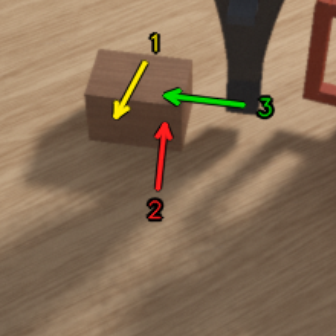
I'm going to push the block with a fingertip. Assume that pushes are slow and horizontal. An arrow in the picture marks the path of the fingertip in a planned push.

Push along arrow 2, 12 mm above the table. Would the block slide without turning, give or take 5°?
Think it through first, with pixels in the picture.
The push goes from (157, 188) to (164, 124).
In the picture, it goes mostly up.
The center of mass is at (140, 100). Projected to the push's height, it's at (140, 108).
The push's line passes right of the center of mass.
Pushing up, right of the center of mass, turns it counterclockwise.
Answer: No.
